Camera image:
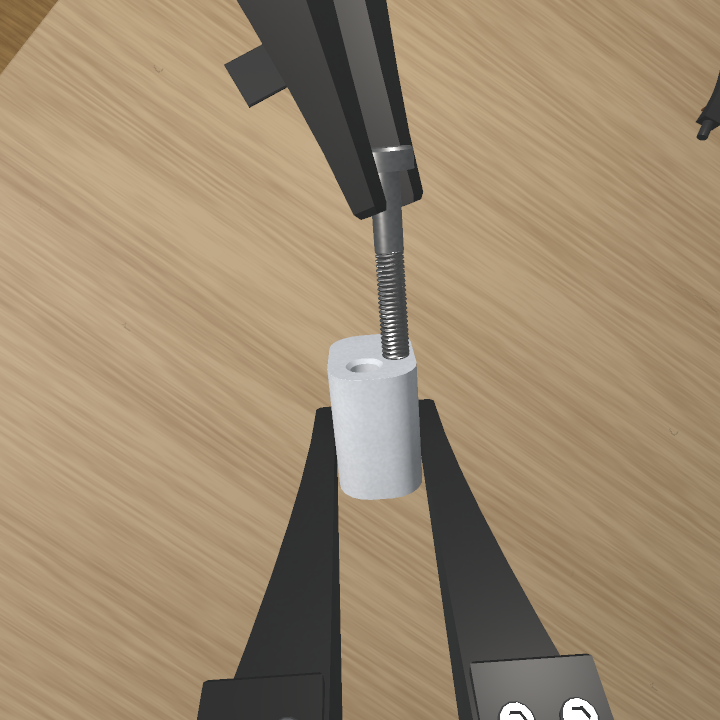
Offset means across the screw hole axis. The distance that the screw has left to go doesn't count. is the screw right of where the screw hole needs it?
yes
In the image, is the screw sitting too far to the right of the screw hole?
Yes
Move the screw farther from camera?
Yes
